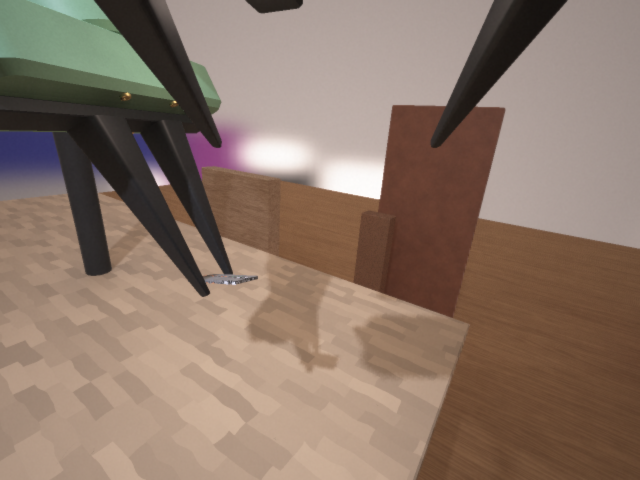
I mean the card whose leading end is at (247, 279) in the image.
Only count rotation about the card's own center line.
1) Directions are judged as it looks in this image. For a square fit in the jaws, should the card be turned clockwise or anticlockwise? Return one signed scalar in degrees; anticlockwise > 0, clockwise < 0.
18
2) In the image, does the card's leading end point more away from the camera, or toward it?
toward
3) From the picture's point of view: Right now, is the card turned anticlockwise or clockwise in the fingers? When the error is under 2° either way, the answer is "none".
clockwise
